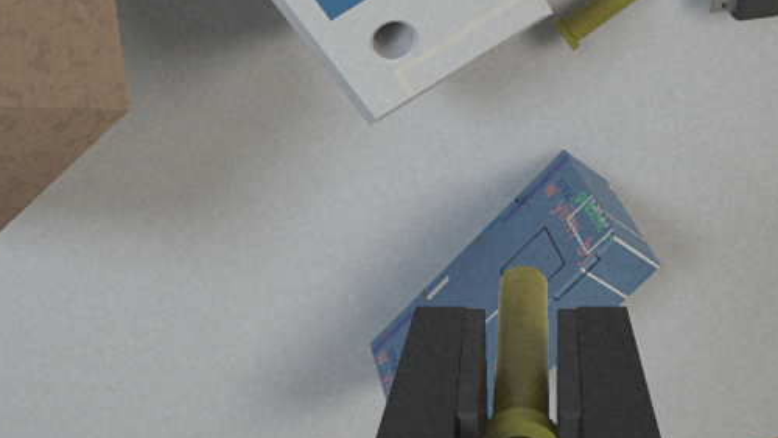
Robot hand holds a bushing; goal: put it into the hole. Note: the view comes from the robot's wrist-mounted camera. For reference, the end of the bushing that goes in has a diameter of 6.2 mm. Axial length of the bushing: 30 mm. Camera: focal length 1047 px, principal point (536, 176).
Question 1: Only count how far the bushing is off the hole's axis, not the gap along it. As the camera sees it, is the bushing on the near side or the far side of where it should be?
the far side

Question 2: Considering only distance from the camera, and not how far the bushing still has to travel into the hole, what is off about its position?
It is too far from the camera

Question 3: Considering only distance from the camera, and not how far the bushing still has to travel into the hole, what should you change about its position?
Move it closer to the camera

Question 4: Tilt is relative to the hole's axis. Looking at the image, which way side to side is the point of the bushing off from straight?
Right

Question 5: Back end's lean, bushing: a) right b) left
b

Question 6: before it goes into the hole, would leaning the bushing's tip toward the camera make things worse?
no

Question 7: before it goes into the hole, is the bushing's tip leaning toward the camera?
no

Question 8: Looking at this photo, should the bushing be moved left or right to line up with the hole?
It should be moved left.

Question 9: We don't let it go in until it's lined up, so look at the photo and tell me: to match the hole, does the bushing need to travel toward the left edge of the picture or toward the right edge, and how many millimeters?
Toward the left edge, 2.1 mm
